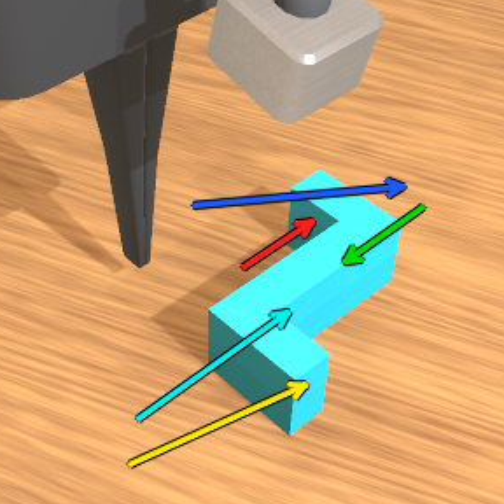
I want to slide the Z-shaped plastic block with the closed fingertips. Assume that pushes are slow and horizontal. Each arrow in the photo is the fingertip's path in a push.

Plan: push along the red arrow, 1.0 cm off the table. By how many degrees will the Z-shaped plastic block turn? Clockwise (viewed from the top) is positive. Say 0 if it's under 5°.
8
